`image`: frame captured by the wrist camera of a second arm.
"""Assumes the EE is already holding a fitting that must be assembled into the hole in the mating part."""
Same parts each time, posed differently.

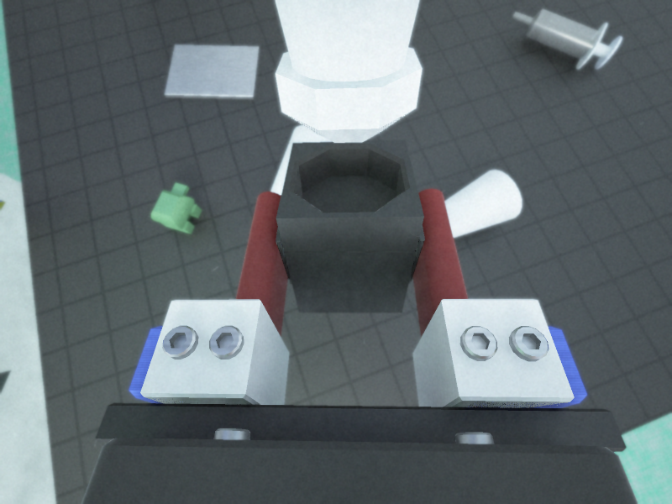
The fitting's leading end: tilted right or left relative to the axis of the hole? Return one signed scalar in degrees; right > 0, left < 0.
0

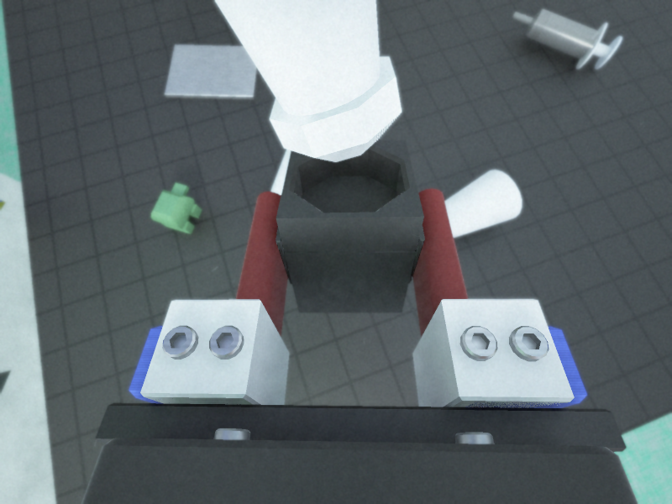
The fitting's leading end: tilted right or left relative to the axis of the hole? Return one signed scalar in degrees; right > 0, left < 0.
16

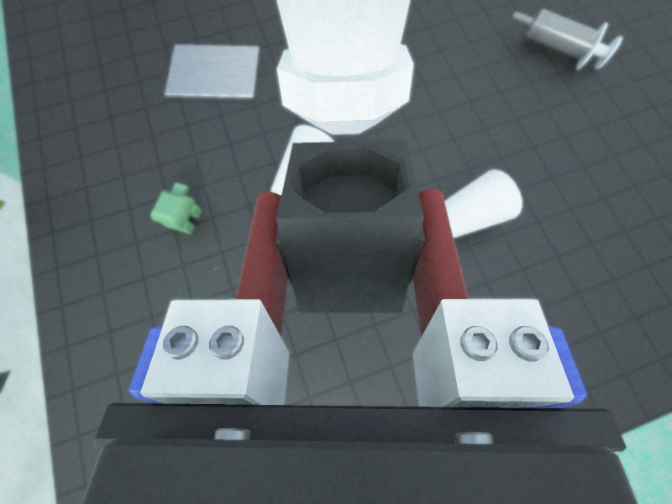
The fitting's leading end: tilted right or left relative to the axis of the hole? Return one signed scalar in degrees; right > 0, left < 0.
0

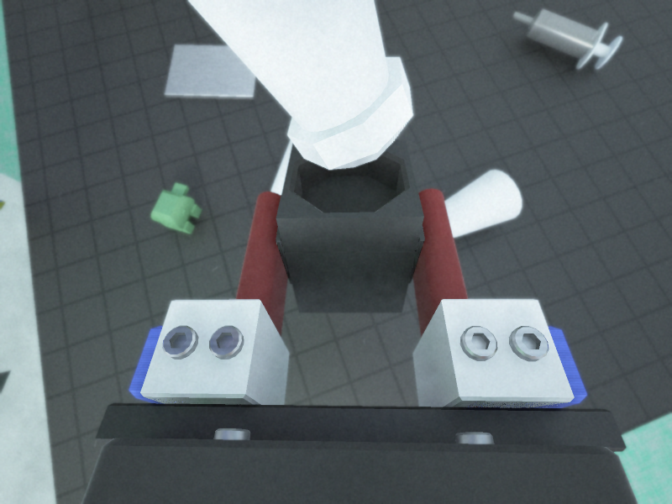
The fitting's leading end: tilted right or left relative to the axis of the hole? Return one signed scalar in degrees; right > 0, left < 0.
25

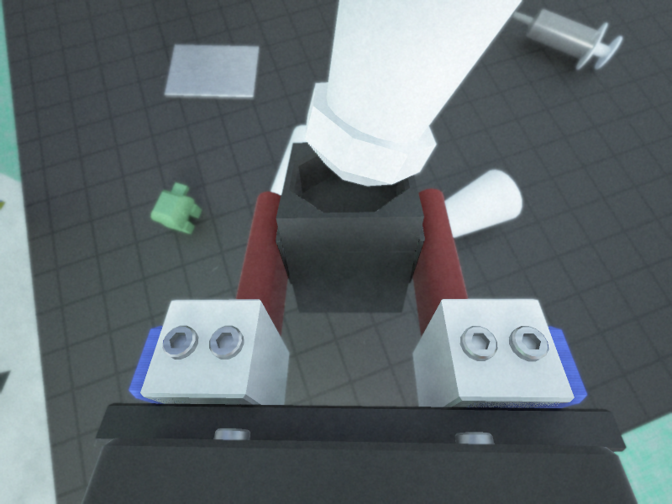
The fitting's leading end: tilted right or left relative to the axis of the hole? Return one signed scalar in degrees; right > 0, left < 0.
-20

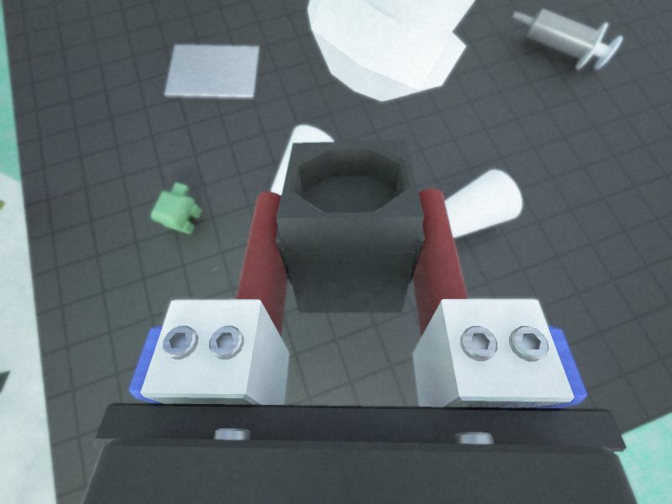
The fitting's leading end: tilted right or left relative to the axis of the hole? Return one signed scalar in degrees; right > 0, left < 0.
-24
